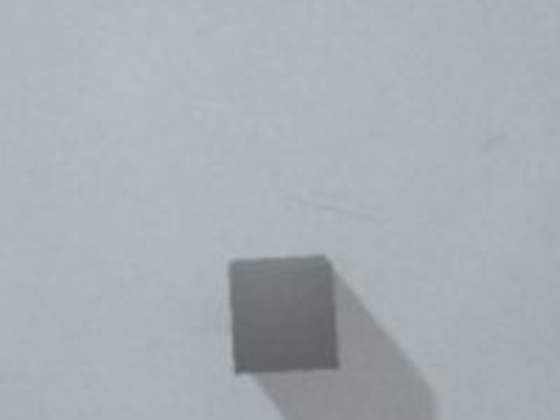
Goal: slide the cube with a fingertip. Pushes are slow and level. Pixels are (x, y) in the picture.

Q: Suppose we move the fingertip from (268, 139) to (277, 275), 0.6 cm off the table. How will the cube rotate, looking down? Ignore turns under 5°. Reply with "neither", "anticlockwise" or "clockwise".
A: neither
